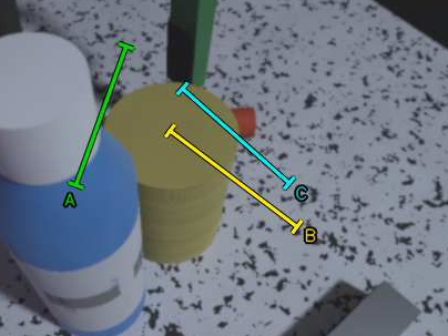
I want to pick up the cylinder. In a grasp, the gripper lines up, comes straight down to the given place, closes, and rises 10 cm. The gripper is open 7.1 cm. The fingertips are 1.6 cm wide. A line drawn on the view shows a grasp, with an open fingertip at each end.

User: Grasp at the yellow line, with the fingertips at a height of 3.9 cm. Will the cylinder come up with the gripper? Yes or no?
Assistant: No
